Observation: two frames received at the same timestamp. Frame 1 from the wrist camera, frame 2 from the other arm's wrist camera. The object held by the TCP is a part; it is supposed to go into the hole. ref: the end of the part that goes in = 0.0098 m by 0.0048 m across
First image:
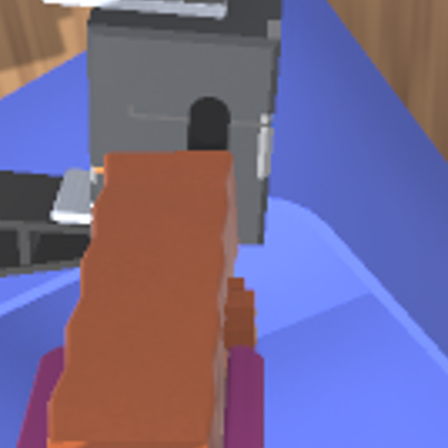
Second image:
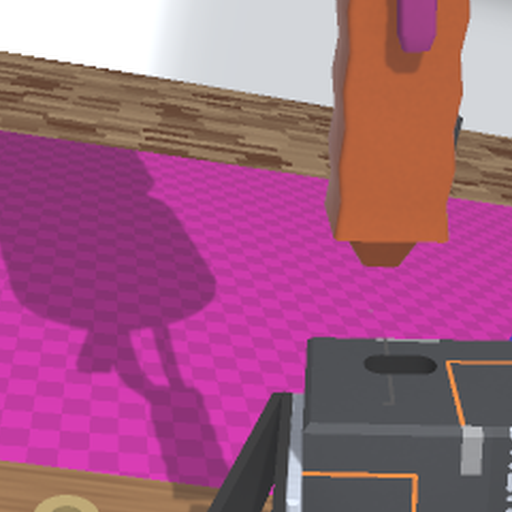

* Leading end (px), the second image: (380,263)
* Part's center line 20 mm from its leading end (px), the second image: (391,119)
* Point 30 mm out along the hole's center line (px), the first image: (194,266)
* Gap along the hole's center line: 16.9 mm
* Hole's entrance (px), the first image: (208,132)
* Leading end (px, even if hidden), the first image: (177,176)
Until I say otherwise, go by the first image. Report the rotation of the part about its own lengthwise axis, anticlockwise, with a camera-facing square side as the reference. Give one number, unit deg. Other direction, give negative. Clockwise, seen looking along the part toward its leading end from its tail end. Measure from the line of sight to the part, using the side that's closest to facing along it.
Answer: 11
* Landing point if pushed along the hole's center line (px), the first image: (186,107)
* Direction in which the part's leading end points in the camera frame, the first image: [0.00, -0.63, 0.77]
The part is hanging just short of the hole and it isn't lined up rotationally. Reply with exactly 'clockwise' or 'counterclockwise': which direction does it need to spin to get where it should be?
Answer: clockwise
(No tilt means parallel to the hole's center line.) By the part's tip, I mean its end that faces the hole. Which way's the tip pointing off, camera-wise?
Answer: Toward the camera.
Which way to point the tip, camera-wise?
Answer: Away from the camera.
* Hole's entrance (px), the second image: (400,364)
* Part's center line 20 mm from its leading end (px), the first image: (163,283)
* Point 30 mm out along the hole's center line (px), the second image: (407,164)
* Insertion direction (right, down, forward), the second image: [0.00, 0.96, 0.27]
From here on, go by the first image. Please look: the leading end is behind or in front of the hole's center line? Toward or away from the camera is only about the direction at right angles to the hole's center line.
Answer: In front
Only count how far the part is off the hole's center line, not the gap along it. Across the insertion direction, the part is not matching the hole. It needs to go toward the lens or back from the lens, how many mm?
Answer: Back from the lens, 3.2 mm.
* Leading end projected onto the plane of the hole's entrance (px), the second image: (377,374)
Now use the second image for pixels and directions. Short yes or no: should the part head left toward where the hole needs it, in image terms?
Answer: No
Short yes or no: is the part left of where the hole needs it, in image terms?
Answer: Yes
